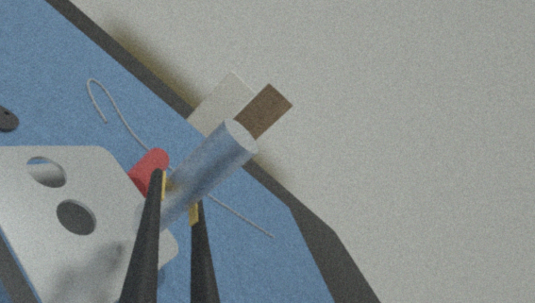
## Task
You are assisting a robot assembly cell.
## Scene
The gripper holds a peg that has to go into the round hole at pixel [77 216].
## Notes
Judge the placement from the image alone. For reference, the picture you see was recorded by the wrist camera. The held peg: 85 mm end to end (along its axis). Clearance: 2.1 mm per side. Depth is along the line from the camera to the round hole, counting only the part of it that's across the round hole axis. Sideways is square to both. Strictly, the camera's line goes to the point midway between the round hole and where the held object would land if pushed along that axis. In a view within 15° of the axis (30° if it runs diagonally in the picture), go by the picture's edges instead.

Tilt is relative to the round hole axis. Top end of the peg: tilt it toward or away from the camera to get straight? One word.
away
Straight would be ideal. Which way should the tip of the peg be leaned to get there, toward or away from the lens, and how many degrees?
Toward the lens, 9.0°
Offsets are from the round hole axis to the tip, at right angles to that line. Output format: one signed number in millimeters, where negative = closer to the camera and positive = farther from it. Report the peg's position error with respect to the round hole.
16.4
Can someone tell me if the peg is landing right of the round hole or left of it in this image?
It's landing right of it.
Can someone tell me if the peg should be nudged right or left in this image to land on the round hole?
It should be nudged left.
